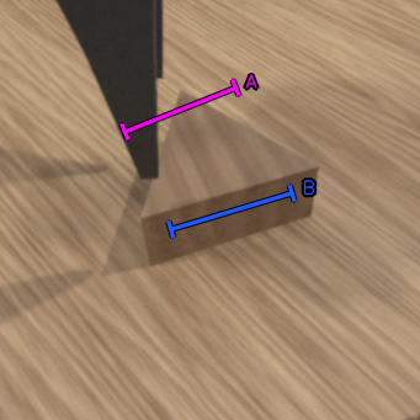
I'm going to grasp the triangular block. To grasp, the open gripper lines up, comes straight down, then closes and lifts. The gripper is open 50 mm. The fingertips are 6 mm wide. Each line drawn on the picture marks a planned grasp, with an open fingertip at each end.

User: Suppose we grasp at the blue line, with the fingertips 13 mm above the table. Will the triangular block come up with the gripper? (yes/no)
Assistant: no
